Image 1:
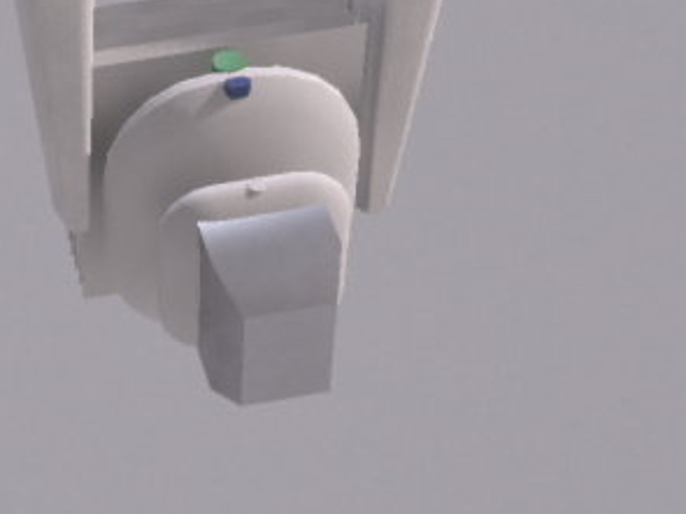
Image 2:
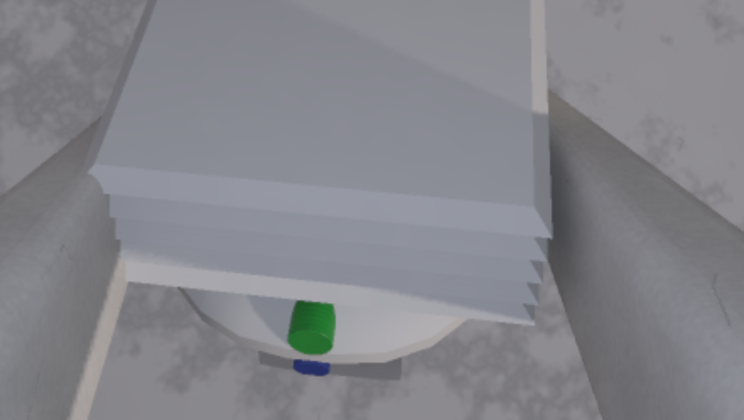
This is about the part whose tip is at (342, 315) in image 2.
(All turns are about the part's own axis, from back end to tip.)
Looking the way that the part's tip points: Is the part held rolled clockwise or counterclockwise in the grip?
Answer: clockwise

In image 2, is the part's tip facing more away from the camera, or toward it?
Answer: away

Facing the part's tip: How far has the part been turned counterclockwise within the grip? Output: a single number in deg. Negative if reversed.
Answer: 8

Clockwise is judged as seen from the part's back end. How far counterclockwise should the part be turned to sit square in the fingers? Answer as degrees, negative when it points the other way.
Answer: 8

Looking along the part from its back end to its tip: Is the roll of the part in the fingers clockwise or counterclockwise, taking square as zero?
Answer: clockwise
